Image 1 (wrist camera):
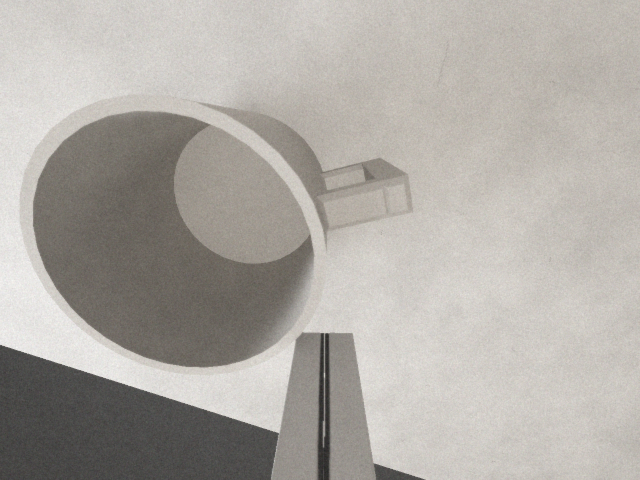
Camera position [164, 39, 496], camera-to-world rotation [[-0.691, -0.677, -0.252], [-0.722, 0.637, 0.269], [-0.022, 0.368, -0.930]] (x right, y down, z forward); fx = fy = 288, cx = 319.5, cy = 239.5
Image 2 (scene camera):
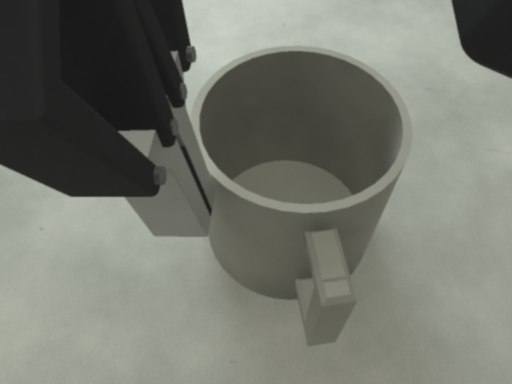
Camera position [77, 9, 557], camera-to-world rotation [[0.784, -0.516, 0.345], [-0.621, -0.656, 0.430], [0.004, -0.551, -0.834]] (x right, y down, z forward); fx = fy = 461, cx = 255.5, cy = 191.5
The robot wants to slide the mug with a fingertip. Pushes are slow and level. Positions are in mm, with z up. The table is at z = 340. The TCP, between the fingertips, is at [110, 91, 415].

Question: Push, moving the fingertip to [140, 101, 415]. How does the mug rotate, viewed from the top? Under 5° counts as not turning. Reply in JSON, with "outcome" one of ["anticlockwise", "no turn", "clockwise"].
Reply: {"outcome": "clockwise"}

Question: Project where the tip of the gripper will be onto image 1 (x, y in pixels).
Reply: [239, 316]

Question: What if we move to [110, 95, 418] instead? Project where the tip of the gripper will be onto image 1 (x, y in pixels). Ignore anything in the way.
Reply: [315, 363]

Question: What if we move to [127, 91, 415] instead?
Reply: [290, 323]

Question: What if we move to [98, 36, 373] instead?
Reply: [429, 234]

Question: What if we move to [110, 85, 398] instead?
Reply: [334, 314]

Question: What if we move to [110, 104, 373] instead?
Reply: [306, 304]

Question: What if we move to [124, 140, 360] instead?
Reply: [245, 313]

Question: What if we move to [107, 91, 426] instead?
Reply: [331, 382]
